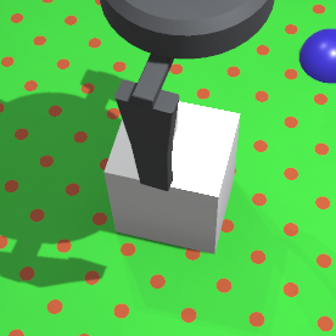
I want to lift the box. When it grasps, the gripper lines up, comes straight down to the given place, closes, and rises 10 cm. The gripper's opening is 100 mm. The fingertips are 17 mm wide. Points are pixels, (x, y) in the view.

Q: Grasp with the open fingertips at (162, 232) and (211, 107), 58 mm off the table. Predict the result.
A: It's held firmly, and lifts cleanly.
